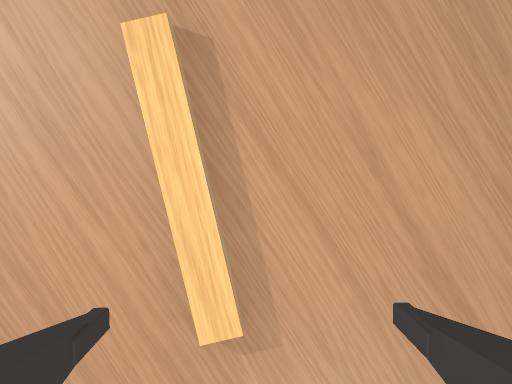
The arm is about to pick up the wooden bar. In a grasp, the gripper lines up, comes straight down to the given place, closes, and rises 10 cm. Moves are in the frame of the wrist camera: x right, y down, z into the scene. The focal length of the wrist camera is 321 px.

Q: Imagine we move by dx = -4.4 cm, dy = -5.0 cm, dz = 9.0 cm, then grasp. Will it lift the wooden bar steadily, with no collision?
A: No
